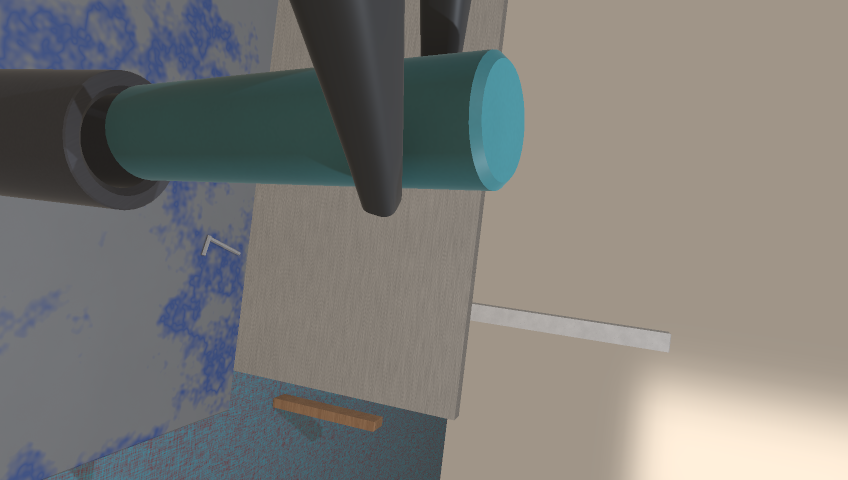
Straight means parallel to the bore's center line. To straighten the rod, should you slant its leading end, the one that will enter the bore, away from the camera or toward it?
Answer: toward
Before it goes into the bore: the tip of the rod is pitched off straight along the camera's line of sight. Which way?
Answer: Away from the lens
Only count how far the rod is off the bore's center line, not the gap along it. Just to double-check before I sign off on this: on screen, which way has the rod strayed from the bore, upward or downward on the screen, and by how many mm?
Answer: Upward, 3 mm
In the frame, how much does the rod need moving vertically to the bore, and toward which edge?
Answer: 3 mm, toward the bottom edge
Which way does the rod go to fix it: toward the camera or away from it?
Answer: Toward the camera, 2 mm.
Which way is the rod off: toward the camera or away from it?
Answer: Away from the camera, 2 mm.
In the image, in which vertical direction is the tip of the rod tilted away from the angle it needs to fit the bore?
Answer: Down
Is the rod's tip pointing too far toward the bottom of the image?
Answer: Yes
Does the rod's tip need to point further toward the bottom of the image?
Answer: No
